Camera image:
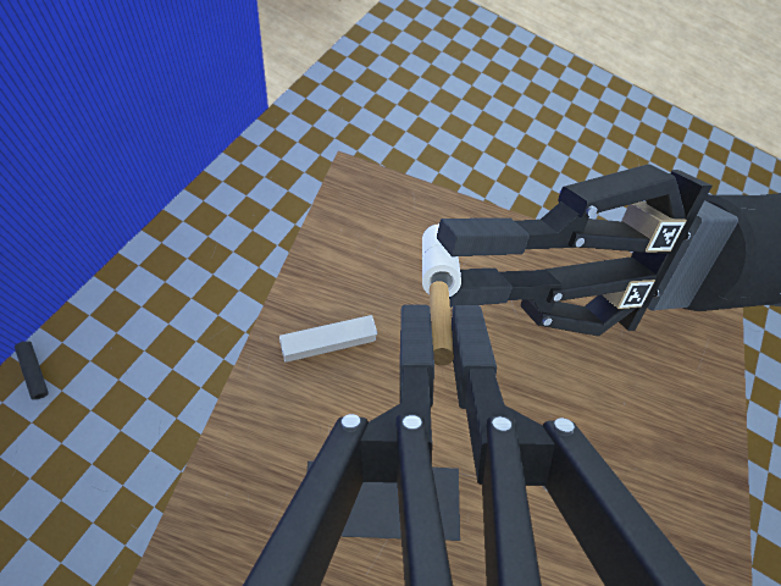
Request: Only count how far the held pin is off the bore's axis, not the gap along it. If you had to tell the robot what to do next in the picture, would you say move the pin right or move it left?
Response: I'd say move it right.
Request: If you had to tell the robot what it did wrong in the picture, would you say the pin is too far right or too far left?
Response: I'd say it's too far left.
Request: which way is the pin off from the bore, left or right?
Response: left
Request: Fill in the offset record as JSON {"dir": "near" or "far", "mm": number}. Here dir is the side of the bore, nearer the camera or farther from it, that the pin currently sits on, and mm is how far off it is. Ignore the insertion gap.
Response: {"dir": "far", "mm": 1.8}
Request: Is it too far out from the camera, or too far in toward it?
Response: Too far out from the camera, 1.8 mm.
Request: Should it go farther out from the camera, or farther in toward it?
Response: Farther in toward the camera, 1.8 mm.
